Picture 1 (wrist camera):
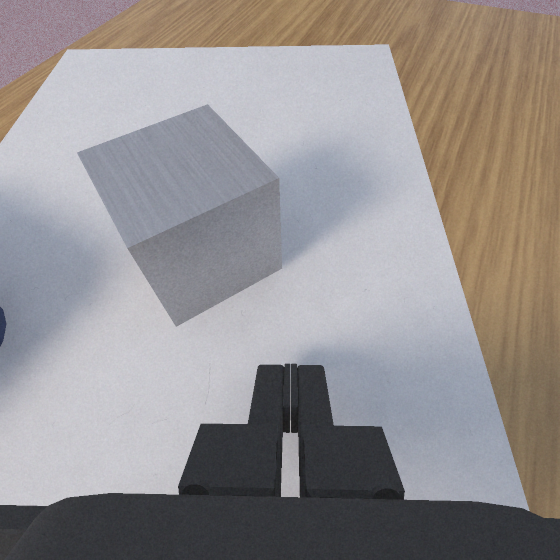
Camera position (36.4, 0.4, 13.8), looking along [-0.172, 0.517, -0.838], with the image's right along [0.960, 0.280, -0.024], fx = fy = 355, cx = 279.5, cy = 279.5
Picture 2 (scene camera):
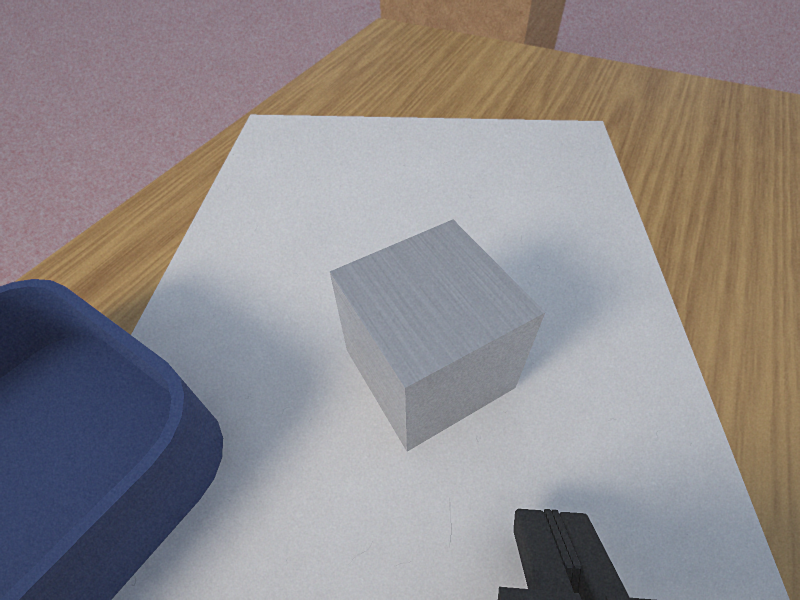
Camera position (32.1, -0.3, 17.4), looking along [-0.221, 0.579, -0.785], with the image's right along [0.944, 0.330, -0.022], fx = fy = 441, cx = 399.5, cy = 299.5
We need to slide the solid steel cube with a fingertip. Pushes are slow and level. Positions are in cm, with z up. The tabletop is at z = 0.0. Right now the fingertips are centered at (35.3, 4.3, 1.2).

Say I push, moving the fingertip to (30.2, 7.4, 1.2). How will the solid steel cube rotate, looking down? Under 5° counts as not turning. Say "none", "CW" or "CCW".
CW

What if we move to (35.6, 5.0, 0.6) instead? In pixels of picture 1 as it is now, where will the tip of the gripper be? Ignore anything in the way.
(301, 365)

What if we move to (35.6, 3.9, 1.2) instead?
(294, 387)

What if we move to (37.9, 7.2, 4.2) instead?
(394, 280)

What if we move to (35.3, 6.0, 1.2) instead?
(302, 334)
